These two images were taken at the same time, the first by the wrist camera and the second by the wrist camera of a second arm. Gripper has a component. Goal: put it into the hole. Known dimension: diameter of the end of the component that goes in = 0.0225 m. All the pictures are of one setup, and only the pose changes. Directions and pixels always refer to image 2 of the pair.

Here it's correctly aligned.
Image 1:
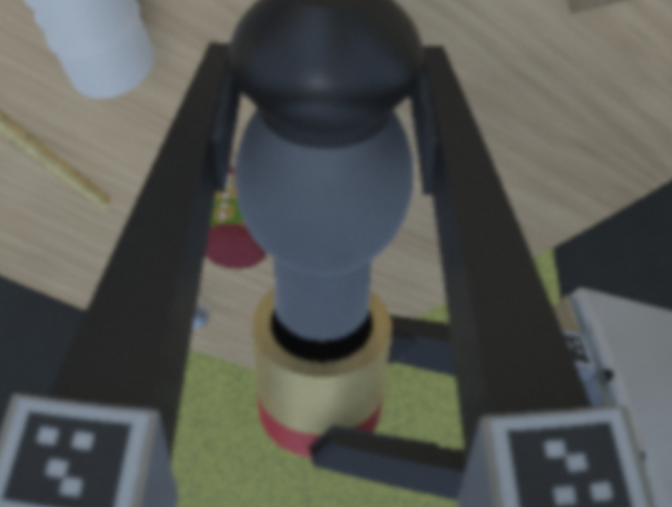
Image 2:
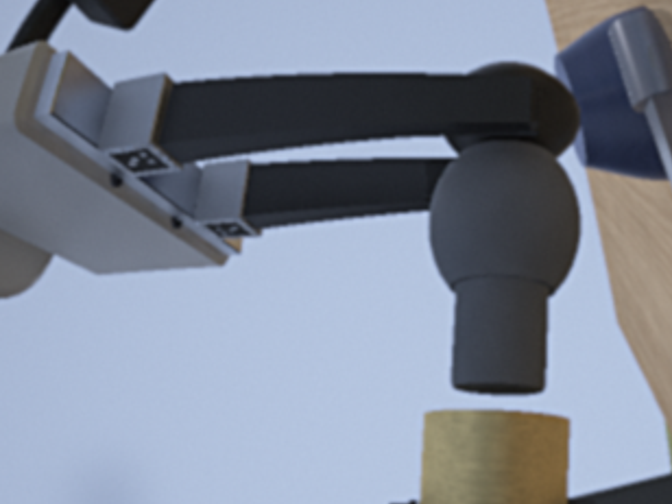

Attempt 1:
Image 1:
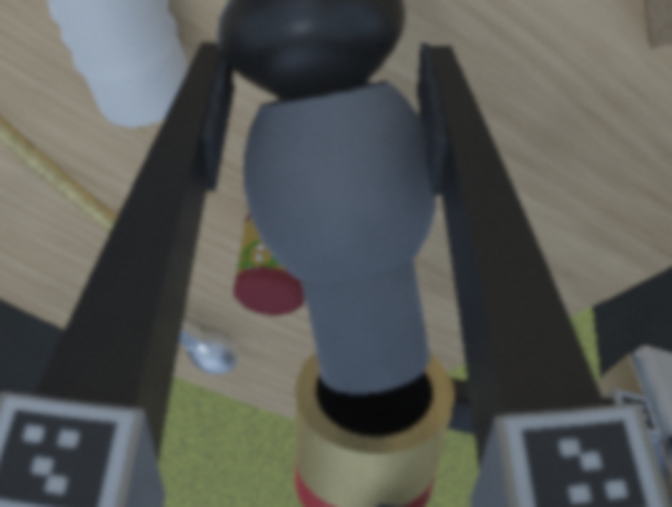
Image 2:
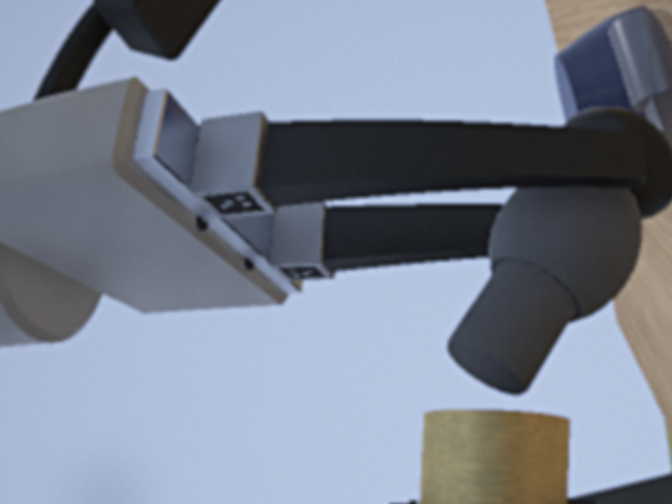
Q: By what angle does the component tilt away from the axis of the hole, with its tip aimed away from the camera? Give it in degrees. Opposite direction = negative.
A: -12
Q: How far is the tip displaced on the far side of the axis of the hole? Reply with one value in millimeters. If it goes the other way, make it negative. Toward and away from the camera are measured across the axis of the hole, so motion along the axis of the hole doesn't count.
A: 1
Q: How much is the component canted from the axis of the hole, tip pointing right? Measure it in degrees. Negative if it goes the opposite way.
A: -28

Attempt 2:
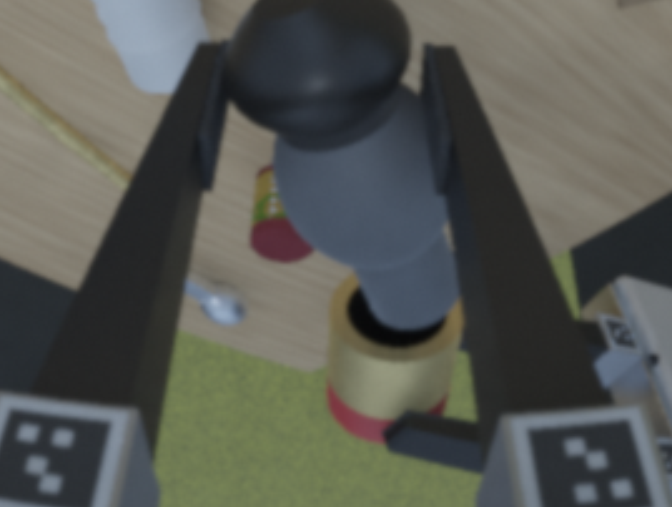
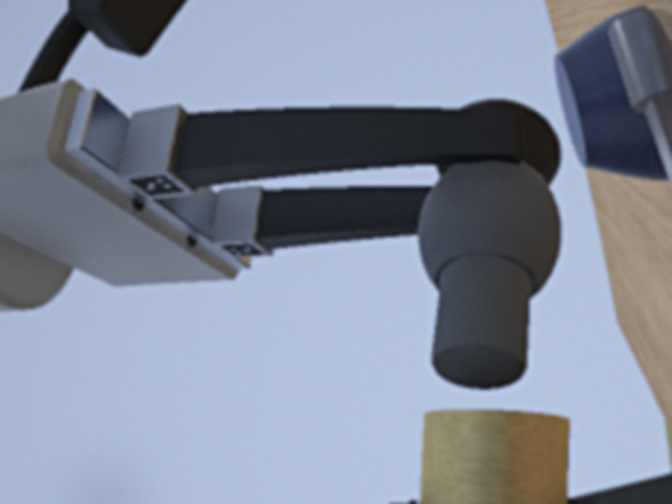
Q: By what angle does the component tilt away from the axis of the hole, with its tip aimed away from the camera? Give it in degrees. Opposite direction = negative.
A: -20
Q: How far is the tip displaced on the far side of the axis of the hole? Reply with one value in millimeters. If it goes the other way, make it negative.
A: -3
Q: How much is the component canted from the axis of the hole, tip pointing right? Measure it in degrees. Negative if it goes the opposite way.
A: -2

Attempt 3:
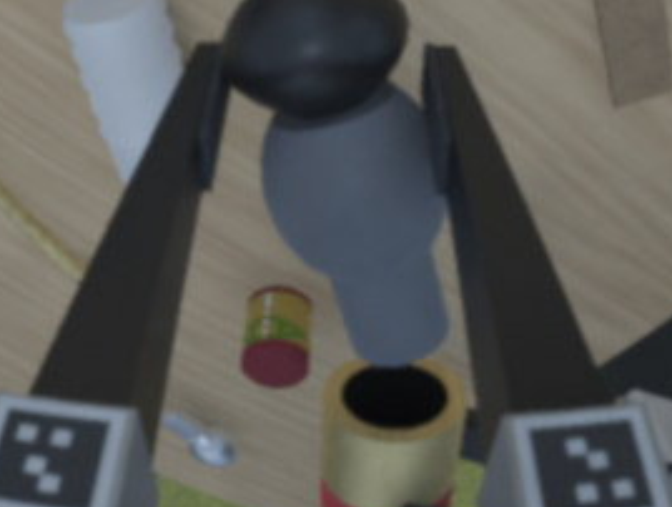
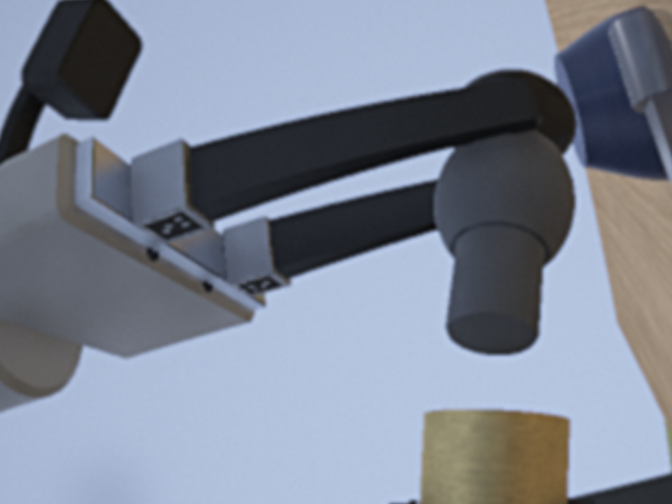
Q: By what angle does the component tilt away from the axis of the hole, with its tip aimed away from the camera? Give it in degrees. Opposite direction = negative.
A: -16
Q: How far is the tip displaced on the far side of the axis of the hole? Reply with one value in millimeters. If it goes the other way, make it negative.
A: 0
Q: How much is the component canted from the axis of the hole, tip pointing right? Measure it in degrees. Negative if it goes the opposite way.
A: -3

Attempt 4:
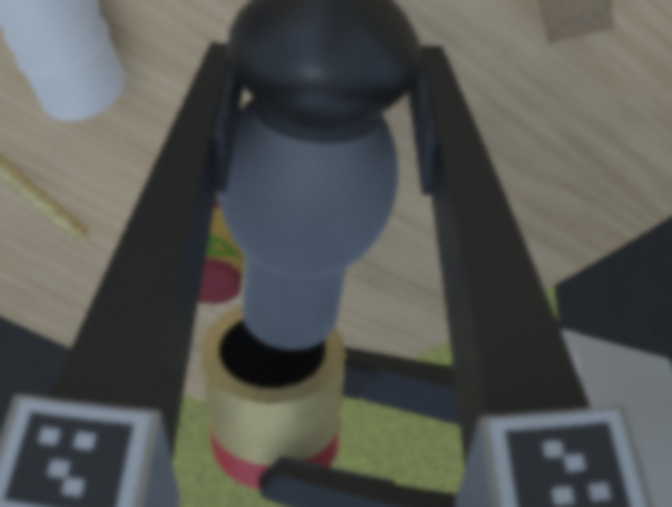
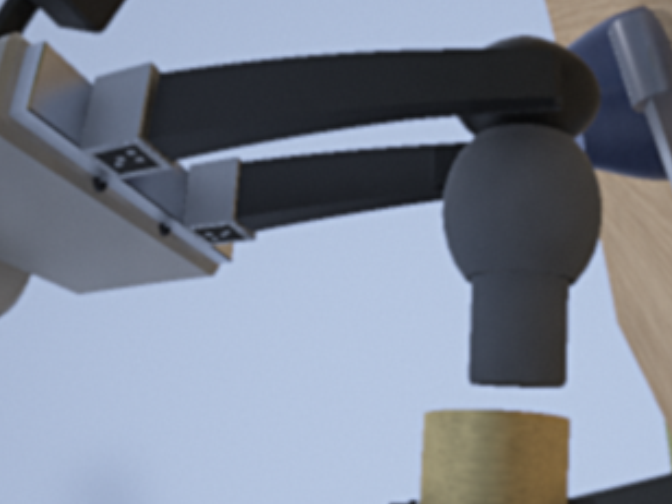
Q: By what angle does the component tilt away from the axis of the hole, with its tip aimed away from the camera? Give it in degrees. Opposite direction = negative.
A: 6
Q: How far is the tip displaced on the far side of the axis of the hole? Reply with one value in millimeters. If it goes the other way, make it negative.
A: -4
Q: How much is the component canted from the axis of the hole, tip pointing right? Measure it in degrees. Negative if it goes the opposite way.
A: 0

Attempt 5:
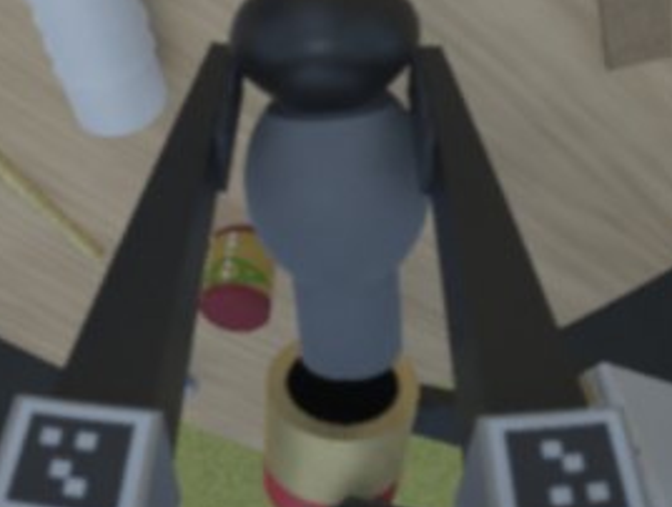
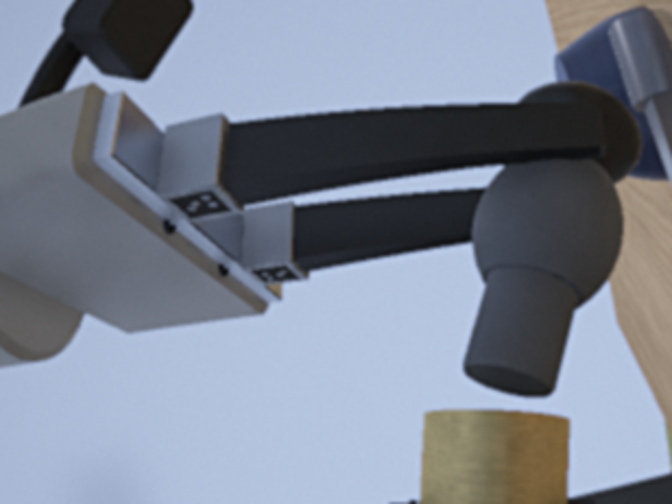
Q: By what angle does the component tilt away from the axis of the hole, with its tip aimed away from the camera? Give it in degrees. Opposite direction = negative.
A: -8
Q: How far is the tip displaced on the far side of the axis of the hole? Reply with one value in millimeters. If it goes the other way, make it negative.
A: -2
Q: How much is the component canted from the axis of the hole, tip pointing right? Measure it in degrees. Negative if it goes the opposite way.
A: -12
